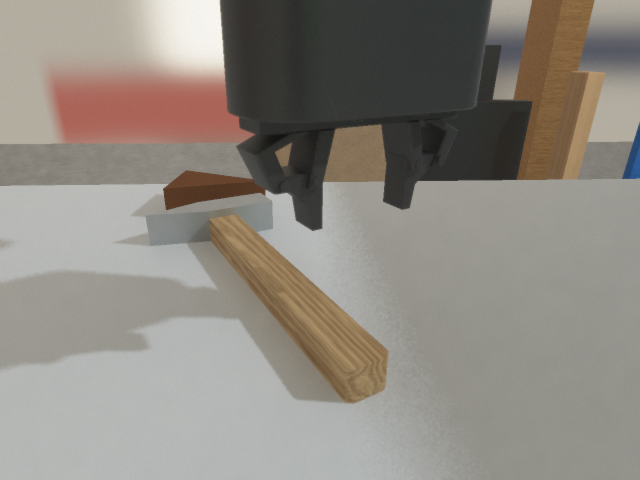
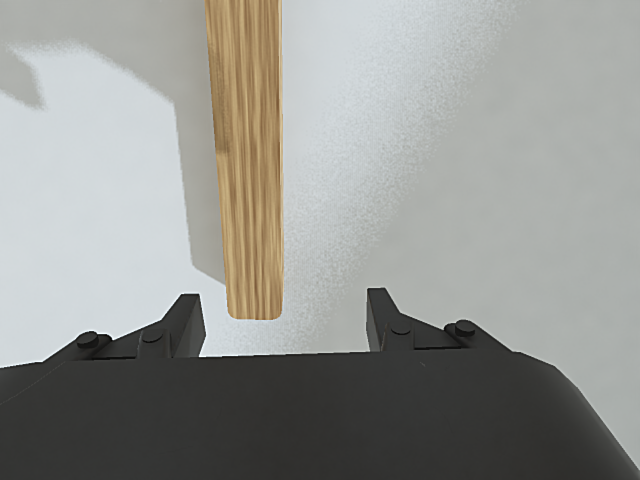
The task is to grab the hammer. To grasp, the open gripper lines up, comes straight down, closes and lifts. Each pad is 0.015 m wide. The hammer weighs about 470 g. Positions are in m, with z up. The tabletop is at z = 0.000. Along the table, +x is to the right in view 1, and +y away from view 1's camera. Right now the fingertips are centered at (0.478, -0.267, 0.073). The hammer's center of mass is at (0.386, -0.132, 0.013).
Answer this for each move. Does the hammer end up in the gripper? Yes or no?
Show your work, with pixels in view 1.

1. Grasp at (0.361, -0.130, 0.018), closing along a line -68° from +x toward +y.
Open fingertips: (193, 207) and (200, 226)
Their height above the table: 0.018 m
Way in: clear.
The fingers overlap it by 0.008 m from their tips.
Width at the pads: 0.025 m
Once gripped, the pads press on it about 5° from head-on.
Weight: about 470 g
Center of mass: (227, 223), 0.026 m horizontally from the middle of where it's gripped
The pads can hold that.
Answer: Yes
